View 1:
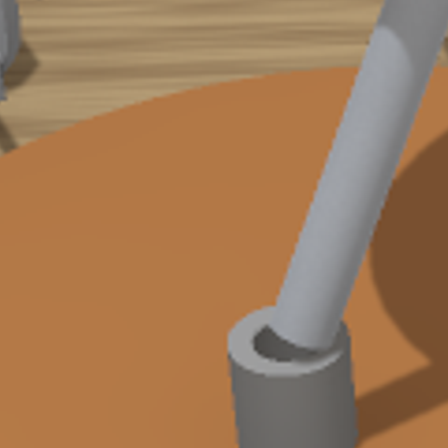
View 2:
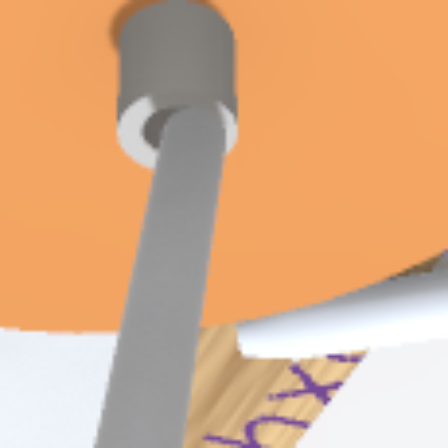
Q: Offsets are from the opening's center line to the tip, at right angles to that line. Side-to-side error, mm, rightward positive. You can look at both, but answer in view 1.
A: 1 mm

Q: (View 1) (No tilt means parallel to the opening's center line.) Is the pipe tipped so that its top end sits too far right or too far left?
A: right

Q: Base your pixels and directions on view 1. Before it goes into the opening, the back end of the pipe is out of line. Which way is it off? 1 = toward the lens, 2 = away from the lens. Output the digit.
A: 2

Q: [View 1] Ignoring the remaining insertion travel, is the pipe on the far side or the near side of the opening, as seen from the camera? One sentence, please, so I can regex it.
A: It is on the near side.
